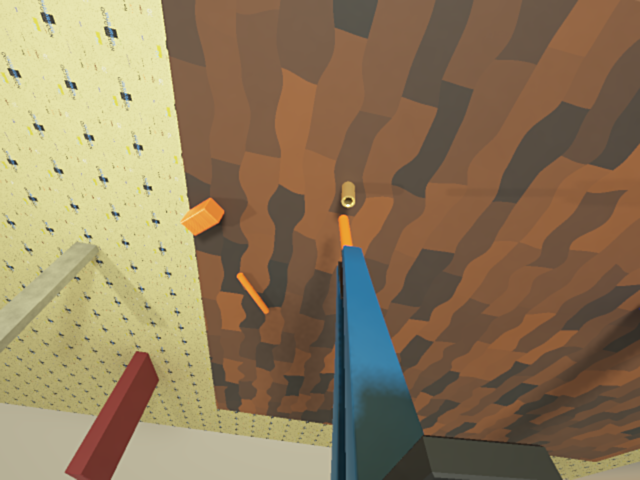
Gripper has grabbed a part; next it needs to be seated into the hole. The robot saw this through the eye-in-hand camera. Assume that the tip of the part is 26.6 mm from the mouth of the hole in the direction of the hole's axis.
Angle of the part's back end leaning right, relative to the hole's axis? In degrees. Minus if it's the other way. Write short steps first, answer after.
Tip at [343, 219]
30 mm back along its center line: [346, 241]
If it were straight, that would be at [343, 244]
The difference has a component of 3.0 px right
At about 1.42 px/mm, that's 3.0 / 1.42 = 2.1 mm
Its back end leans asin(2.1 / 30) = 4° that way, so its tip points left
=> +4
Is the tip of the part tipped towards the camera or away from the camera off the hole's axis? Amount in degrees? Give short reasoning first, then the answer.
If it were straight, the part would be seen about 36° from end-on
It's seen about 31° from end-on
Its back end leans 36 - 31 = 5° towards the camera, so its tip points away from the camera
=> 5° away
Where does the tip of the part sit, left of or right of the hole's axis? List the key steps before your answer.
Tip at [343, 219], hole at [348, 201]
Gap along the axis ≈ 26.6 mm
Pushed straight in, it lands at [343, 201]
Its miss has a component of 4.9 px left
Scale that way ≈ 1.16 px/mm
Offset = 4.9 / 1.16 = 4.2 mm
=> left
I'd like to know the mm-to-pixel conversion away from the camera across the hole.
1.0
